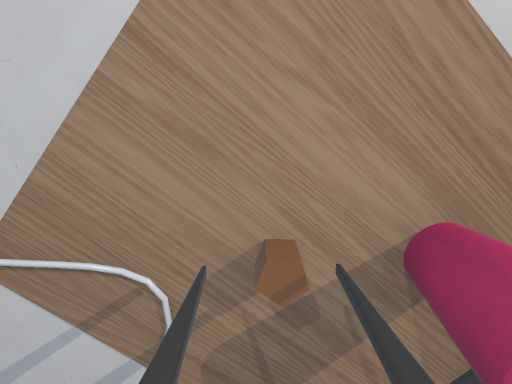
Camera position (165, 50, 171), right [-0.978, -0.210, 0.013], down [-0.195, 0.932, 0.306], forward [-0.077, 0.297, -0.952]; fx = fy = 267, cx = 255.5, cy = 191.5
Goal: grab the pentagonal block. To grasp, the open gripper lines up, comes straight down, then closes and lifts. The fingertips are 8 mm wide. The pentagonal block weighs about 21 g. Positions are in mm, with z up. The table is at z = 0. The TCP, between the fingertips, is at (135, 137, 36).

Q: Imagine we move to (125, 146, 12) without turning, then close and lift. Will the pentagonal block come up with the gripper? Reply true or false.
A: true

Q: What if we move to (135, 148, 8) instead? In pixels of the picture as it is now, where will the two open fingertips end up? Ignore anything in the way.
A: (209, 260) and (318, 258)

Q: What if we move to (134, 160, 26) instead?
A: (205, 290) and (322, 288)

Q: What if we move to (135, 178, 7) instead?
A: (204, 294) and (307, 292)

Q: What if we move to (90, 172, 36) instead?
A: (268, 328) and (386, 326)
